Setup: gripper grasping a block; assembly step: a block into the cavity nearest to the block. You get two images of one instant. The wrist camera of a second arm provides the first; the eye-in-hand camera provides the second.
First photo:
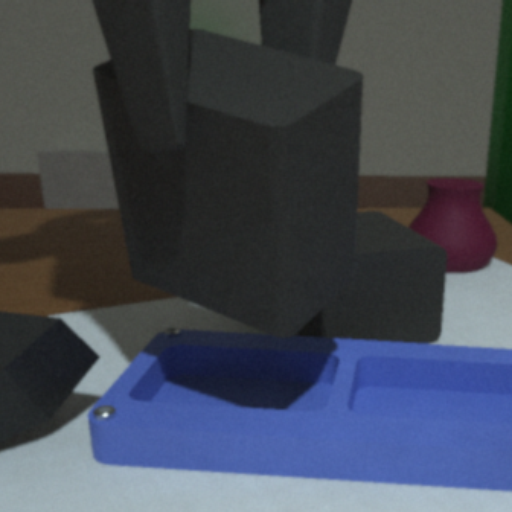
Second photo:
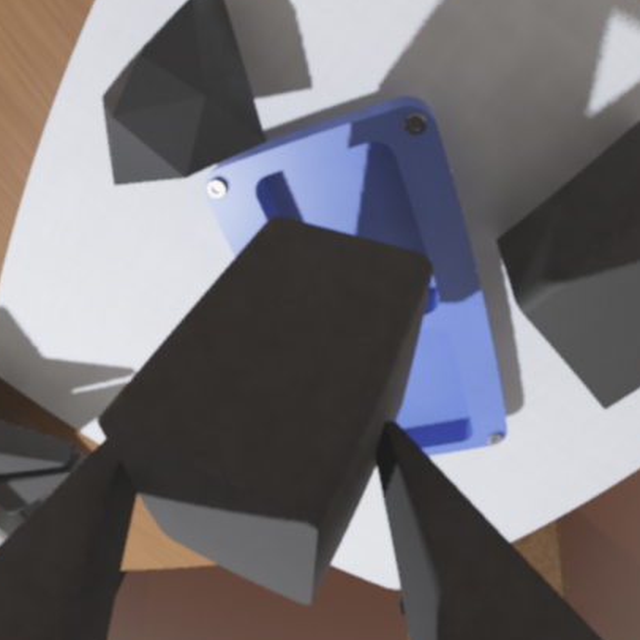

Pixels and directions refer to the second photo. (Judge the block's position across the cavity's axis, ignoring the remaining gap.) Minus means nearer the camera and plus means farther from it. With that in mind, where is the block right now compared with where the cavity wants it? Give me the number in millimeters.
+2.6 mm
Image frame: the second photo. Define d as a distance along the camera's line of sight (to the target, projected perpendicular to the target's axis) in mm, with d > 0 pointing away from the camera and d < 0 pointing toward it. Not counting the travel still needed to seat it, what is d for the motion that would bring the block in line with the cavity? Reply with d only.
-2.6
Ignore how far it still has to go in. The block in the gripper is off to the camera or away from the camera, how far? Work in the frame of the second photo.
Away from the camera, 2.6 mm.
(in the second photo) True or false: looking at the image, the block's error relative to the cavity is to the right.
True
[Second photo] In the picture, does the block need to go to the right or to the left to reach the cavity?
It needs to go to the left.
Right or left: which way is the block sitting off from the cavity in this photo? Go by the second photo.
right
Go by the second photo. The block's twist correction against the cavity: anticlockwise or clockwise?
The twist correction is anticlockwise.
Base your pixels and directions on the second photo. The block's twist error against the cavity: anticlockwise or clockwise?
The twist error is clockwise.
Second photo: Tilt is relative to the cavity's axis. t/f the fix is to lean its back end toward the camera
true
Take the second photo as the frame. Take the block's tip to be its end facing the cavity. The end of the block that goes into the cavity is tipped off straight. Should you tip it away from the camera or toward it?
away
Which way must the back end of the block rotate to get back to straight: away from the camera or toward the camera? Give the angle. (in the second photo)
Toward the camera, 10°
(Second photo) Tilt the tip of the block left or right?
Left
